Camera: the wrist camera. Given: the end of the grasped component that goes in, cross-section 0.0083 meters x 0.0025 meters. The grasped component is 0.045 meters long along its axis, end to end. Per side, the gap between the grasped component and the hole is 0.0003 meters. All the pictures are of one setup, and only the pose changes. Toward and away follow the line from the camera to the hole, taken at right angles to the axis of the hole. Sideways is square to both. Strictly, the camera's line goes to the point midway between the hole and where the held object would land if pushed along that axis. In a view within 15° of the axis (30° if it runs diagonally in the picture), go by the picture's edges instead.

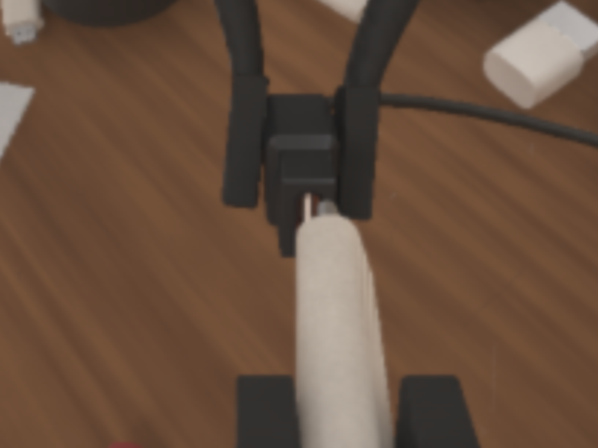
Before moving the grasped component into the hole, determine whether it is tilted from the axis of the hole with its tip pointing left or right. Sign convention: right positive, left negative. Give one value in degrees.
4
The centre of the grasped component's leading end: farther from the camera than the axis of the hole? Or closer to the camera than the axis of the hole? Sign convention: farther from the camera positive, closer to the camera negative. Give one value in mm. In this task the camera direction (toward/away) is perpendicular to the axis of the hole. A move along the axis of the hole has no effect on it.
-5.2
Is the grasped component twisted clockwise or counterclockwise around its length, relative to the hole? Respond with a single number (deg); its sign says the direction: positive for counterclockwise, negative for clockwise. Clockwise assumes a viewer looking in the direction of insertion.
18
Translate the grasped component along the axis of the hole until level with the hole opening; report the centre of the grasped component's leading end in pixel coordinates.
[325, 186]

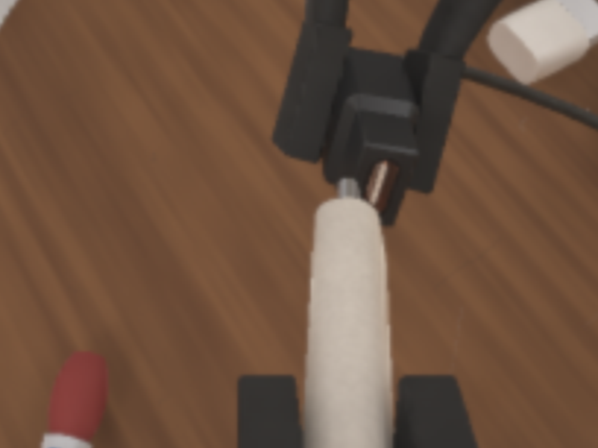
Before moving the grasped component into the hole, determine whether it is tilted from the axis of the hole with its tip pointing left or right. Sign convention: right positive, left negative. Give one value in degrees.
6
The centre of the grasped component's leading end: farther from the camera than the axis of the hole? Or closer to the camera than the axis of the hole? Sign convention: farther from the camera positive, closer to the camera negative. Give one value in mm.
-3.2
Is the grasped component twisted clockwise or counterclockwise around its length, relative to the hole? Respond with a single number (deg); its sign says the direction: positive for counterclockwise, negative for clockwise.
22
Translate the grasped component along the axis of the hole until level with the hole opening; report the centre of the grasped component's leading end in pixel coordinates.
[346, 174]

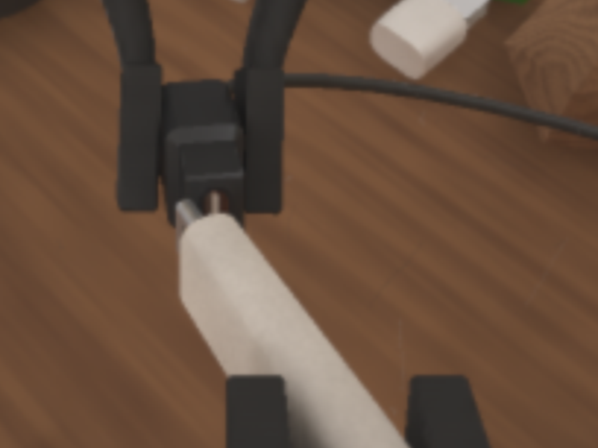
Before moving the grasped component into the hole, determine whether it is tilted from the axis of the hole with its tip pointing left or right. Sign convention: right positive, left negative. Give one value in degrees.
-16
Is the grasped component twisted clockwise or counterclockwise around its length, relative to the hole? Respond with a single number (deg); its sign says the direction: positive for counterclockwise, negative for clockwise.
0
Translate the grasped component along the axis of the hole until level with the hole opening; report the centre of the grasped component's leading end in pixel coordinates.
[183, 223]

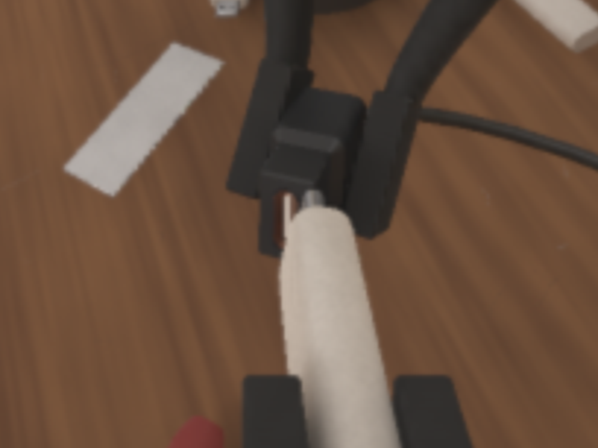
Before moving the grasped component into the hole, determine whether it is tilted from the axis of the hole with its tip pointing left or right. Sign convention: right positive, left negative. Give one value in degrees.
-21
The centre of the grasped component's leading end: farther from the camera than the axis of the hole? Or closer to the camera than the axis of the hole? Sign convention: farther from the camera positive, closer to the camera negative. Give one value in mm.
-3.5
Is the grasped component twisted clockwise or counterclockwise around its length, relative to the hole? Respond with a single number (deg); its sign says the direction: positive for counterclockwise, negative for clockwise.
-9
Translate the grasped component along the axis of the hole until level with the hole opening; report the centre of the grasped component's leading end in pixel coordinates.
[311, 211]

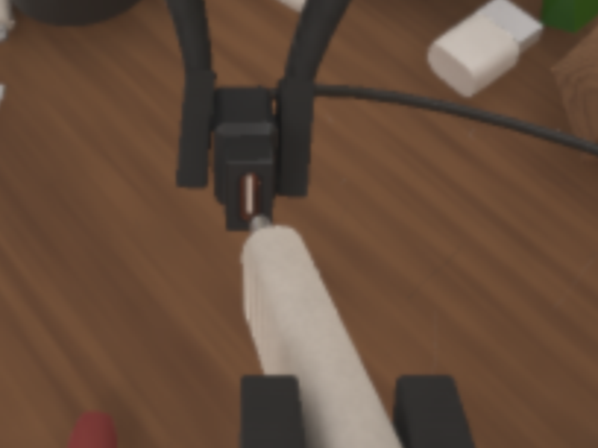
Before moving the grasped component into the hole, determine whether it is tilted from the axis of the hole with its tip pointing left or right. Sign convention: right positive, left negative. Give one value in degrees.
-8
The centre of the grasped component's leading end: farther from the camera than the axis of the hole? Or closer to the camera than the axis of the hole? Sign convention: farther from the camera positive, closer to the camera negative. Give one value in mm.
-11.2
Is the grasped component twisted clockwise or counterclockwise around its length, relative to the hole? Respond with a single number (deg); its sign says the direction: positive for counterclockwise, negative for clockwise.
0
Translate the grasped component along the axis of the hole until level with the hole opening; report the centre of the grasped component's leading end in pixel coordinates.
[246, 137]

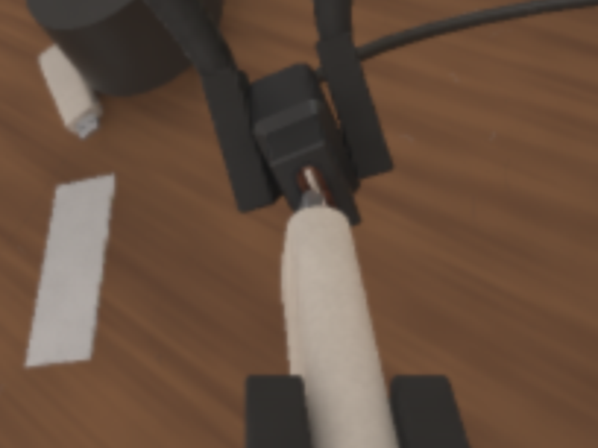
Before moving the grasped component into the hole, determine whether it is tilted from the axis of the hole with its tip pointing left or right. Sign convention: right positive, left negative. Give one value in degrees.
3
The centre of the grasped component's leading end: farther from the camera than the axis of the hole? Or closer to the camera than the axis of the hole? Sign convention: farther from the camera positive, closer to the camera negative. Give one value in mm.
2.2
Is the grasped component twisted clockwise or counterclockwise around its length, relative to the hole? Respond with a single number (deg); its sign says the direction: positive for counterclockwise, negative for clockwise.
-28
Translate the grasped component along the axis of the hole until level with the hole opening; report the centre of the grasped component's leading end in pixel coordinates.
[308, 211]
